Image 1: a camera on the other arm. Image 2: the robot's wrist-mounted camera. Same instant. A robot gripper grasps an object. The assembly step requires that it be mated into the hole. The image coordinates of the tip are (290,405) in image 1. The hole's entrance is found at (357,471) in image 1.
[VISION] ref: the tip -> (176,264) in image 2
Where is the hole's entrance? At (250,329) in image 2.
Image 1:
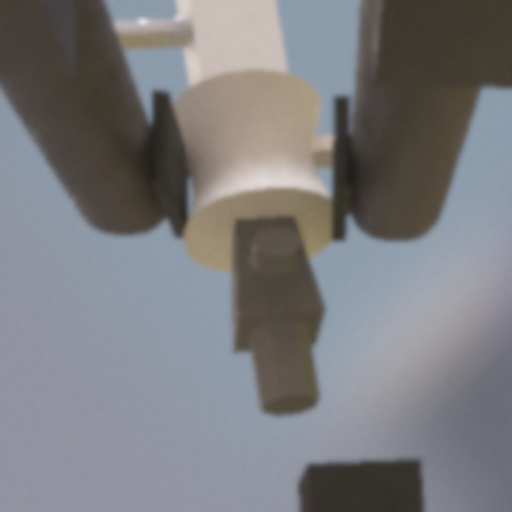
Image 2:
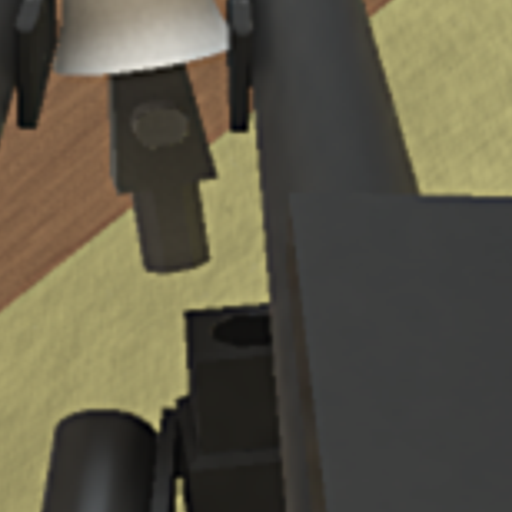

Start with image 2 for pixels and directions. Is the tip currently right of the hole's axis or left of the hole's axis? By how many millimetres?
left, 7.5 mm
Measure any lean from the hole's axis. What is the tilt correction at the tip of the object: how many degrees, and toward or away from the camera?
7° away from the camera
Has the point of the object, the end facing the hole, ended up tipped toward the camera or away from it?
Toward the camera
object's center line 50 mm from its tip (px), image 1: (230,35)
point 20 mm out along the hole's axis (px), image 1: (345,309)
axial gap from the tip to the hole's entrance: 8.3 mm
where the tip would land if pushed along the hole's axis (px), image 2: (181,336)
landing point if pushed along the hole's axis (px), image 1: (295,474)
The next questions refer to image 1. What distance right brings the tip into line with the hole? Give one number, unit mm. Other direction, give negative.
7.5
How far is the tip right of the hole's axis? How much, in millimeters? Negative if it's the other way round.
-7.5
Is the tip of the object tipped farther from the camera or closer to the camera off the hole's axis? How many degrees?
closer, 7°
